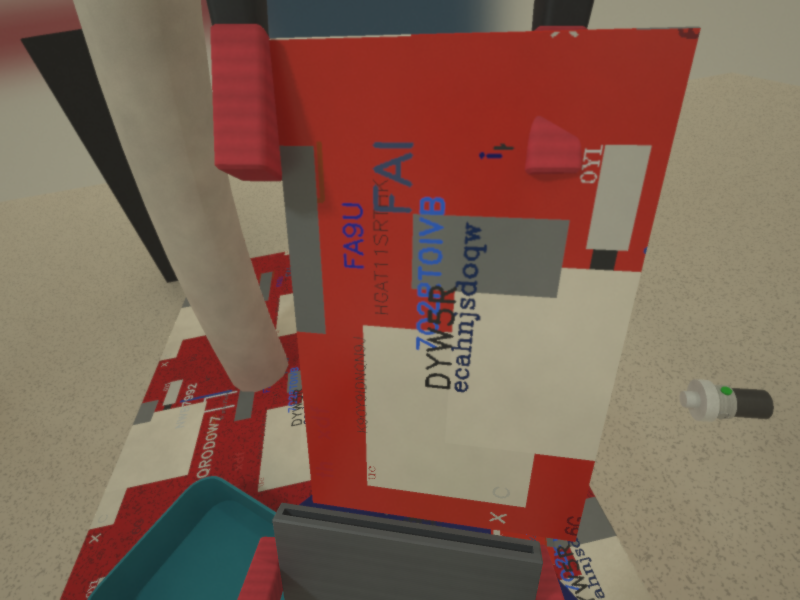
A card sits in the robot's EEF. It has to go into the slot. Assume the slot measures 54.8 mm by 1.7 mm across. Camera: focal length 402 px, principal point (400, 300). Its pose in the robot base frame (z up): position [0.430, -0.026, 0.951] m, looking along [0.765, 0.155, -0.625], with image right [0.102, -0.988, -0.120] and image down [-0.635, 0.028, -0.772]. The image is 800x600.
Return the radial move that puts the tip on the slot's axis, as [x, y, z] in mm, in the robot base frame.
[1.1, 7.4, 0.4]
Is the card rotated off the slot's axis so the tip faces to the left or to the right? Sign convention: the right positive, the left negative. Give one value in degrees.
0
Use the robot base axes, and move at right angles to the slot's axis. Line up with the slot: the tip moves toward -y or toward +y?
+y
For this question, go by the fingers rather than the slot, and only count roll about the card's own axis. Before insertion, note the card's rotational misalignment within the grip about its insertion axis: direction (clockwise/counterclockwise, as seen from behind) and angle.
Clockwise, 8°
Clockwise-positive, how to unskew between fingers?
-8°
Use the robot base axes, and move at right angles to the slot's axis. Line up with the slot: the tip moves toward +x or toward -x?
+x
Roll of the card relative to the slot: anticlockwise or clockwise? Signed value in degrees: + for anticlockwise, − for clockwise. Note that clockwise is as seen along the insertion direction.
0
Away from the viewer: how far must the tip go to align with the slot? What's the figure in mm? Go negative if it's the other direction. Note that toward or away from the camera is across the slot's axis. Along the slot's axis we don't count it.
1
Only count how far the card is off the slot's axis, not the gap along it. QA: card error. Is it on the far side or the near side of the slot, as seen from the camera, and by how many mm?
Near side, 1 mm
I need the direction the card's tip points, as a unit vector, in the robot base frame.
[-0.31, 0.09, -0.95]
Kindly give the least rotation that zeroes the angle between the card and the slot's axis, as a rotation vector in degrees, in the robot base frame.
[0, 0, 0]
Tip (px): (438, 520)
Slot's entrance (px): (402, 529)
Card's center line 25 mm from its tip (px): (444, 421)
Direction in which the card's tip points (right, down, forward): [-0.01, 0.93, 0.37]
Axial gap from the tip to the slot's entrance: 5 mm
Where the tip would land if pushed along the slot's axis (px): (436, 538)
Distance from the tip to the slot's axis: 8 mm
